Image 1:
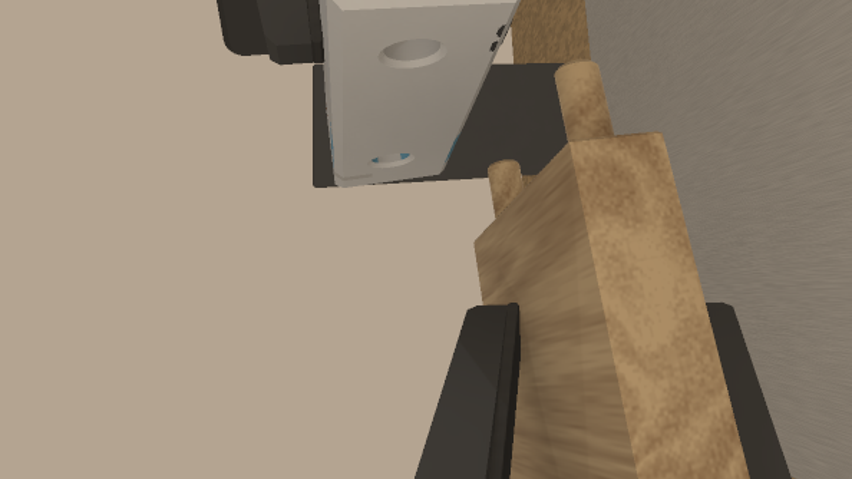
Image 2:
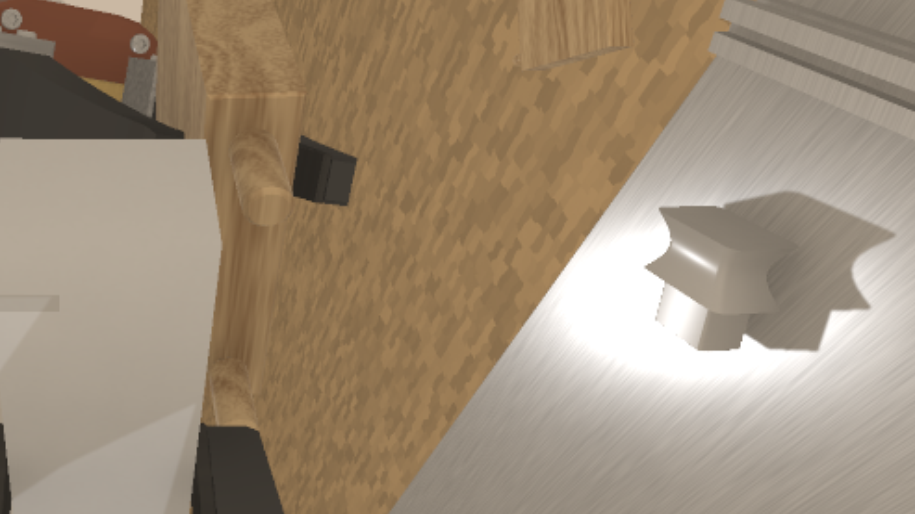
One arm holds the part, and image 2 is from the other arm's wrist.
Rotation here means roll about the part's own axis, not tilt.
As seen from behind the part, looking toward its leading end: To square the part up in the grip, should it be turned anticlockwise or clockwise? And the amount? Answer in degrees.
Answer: anticlockwise, 20.7 deg

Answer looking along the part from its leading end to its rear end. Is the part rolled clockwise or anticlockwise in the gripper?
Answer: anticlockwise
